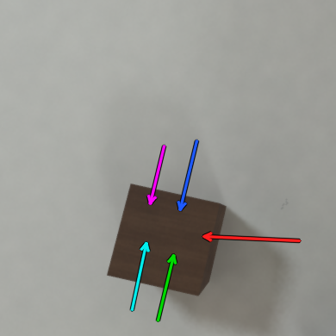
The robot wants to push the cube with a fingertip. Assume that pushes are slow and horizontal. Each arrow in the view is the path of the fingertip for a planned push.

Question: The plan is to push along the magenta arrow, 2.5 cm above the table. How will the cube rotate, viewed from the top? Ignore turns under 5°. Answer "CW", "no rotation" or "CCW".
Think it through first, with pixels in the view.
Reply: The push goes from (164, 146) to (150, 203).
In the view, it goes mostly down.
The center of mass is at (173, 236). Projected to the push's height, it's at (169, 237).
The push's line passes left of the center of mass.
Pushing down, left of the center of mass, turns it counterclockwise.
Answer: CCW
